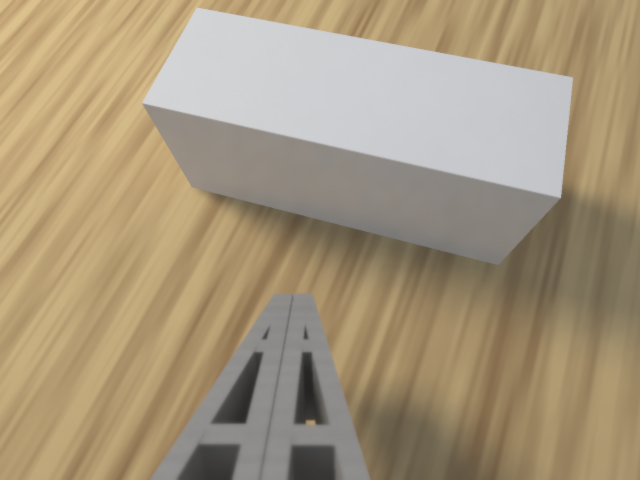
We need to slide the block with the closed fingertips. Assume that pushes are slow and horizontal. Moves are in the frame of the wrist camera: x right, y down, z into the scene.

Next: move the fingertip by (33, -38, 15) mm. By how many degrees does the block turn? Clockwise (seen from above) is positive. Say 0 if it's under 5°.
-22

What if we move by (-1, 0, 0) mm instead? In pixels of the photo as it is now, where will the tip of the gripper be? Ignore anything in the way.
(289, 320)

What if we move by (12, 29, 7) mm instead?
(346, 432)

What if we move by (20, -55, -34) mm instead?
(410, 1)

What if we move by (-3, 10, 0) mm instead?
(280, 364)

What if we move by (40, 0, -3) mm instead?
(473, 322)
